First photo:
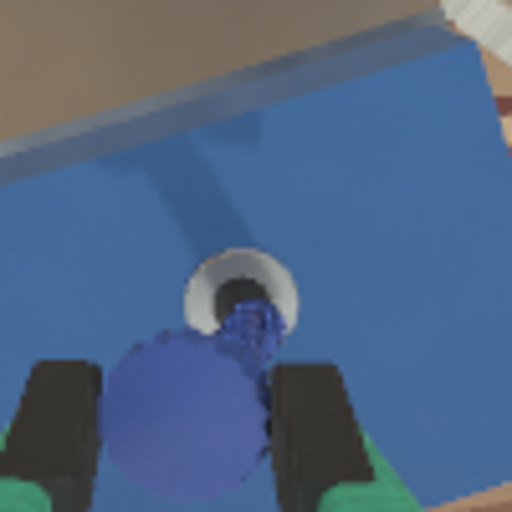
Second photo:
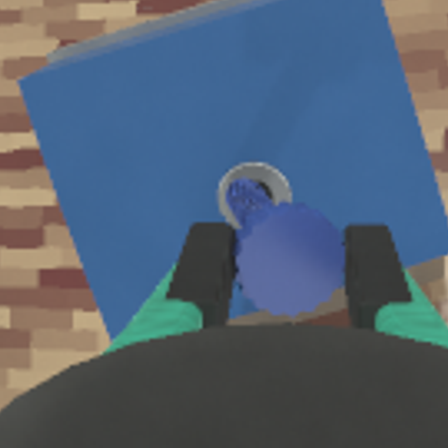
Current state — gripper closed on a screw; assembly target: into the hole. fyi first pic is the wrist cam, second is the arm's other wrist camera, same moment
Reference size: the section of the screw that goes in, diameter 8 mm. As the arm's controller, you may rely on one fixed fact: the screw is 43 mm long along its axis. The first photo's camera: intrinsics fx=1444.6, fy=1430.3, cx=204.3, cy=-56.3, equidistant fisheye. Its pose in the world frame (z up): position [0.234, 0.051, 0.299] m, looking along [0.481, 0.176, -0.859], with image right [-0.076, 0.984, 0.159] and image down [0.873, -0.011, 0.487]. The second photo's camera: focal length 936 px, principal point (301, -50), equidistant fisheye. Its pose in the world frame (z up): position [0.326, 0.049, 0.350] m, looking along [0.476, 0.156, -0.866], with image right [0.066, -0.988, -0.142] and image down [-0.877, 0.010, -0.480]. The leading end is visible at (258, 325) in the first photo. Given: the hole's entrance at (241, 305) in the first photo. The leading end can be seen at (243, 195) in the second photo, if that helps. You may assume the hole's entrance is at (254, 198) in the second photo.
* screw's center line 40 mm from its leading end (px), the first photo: (187, 414)
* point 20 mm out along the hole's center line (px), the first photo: (247, 345)
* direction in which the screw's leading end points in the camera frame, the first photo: [0.23, 0.01, 0.97]
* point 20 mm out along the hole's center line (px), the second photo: (250, 226)
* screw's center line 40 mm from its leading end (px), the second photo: (287, 258)
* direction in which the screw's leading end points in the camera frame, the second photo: [-0.25, -0.02, 0.97]
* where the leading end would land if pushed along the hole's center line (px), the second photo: (244, 190)
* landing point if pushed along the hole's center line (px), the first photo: (256, 318)
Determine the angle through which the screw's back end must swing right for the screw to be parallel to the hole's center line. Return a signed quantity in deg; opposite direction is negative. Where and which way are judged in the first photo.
13
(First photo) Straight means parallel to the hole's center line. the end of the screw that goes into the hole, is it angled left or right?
right
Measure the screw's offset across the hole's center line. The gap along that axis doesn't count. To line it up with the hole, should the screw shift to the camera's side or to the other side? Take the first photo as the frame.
the camera's side
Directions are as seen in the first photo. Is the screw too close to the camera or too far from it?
Too far
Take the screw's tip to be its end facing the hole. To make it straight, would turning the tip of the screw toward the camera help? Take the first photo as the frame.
Yes
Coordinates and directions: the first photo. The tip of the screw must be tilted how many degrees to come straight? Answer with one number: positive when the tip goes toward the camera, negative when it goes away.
+3°
